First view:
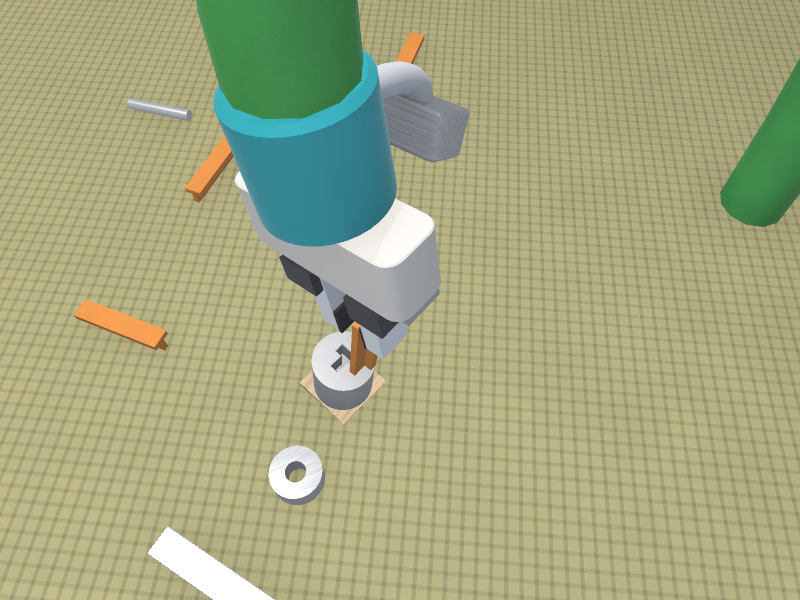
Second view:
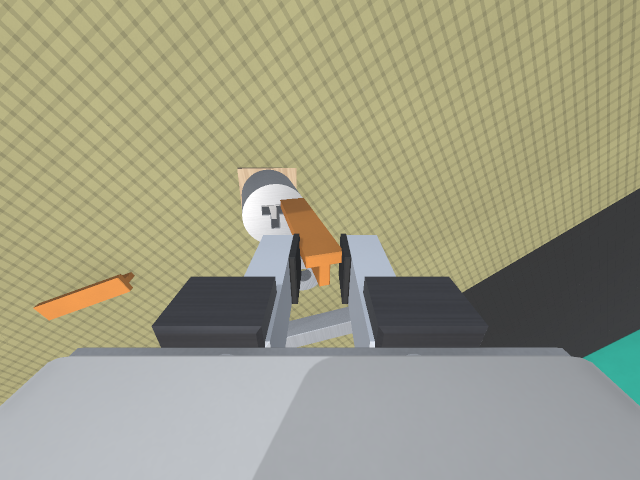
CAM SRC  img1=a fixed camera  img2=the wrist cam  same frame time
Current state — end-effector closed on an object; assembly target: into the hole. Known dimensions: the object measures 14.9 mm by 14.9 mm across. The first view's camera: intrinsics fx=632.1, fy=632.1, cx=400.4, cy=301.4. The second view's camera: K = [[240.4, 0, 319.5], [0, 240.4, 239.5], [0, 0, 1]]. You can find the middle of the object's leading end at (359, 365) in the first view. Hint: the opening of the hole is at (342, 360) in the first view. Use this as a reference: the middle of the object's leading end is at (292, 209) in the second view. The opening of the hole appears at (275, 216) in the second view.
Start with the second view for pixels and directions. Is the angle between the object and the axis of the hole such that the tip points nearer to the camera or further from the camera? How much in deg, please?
further, 1 degree

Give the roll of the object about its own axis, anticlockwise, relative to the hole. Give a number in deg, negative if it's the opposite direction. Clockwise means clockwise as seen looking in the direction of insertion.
2
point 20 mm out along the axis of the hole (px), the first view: (342, 348)
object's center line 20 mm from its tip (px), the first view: (360, 353)
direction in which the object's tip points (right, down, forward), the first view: [-0.09, 0.46, 0.88]
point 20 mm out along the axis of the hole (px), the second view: (279, 230)
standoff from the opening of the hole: 1 mm
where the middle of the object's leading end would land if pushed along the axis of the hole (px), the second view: (292, 209)
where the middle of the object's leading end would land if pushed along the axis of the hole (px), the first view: (359, 366)
